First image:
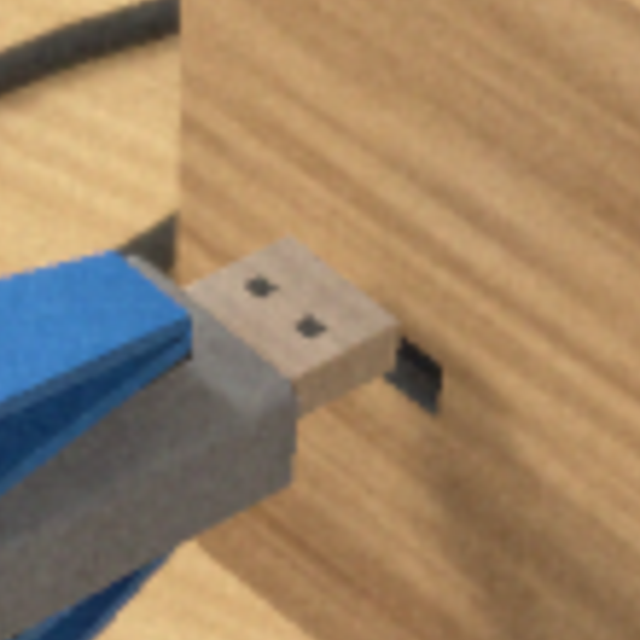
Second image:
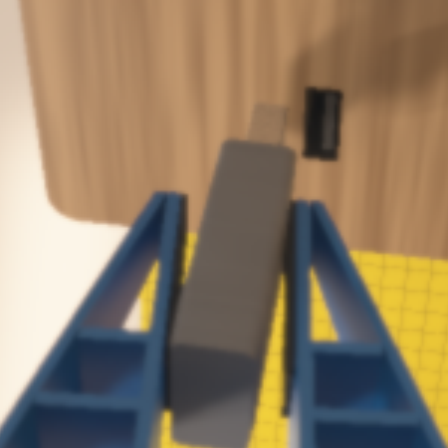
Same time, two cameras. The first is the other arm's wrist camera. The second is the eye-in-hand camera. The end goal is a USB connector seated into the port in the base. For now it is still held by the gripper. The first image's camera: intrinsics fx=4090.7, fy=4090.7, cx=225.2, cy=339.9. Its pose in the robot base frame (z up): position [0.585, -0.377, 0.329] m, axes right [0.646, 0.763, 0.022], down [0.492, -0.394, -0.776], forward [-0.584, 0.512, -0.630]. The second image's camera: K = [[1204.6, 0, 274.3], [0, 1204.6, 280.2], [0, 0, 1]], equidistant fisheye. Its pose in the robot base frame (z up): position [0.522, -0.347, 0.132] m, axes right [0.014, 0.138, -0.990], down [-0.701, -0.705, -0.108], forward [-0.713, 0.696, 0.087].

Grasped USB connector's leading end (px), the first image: (343, 300)
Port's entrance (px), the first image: (381, 349)
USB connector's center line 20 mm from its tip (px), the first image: (125, 414)
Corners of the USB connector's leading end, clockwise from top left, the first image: (290, 232), (402, 320), (397, 368), (286, 279)
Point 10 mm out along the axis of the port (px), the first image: (277, 404)
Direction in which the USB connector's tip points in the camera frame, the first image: [0.76, -0.40, 0.51]
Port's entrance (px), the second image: (322, 125)
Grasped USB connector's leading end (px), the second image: (268, 138)
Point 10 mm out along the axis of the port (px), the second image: (313, 171)
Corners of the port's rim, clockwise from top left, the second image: (304, 86), (343, 90), (338, 162), (302, 158)
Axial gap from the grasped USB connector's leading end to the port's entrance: 4 mm
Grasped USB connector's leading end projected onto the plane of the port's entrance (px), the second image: (273, 119)
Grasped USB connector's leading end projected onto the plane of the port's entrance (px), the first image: (388, 277)

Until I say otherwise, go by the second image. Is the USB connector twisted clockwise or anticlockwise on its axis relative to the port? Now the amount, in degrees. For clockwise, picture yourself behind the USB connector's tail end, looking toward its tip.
Clockwise, 3°

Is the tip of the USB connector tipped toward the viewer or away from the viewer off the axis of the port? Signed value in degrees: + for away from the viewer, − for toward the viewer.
0

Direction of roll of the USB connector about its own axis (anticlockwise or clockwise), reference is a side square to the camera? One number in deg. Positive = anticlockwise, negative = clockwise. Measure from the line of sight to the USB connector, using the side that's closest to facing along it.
6
